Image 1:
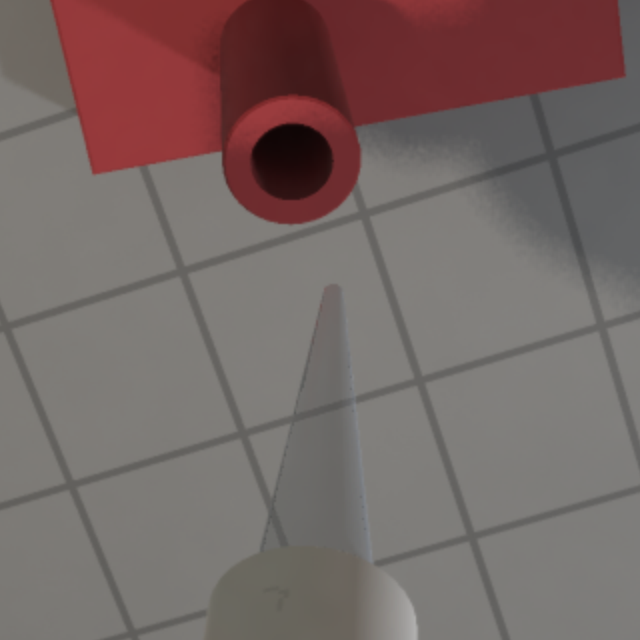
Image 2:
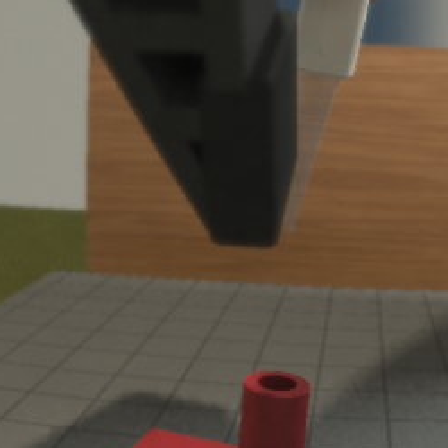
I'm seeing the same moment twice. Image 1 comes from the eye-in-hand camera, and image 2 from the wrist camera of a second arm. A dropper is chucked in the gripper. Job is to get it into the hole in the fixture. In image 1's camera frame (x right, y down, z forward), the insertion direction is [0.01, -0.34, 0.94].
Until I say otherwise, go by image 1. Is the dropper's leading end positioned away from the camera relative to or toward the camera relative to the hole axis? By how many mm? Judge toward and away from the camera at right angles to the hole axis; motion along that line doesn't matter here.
1 mm toward
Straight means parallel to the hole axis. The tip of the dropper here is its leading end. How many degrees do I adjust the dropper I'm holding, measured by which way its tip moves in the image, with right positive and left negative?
-7.9°
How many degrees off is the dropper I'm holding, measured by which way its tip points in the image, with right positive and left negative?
7.9°
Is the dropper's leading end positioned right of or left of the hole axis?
right
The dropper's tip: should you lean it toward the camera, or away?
away
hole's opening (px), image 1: (291, 162)
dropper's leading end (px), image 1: (333, 292)
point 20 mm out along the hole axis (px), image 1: (301, 226)
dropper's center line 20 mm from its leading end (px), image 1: (324, 422)
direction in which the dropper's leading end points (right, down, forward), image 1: [0.12, -0.48, 0.87]
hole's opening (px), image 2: (277, 382)
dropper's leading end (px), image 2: (287, 232)
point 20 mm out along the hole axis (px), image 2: (283, 311)
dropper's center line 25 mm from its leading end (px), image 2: (306, 138)
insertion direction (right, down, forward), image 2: [-0.11, 0.99, 0.11]
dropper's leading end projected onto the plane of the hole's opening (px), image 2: (274, 378)
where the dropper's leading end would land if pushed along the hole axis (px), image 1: (308, 148)
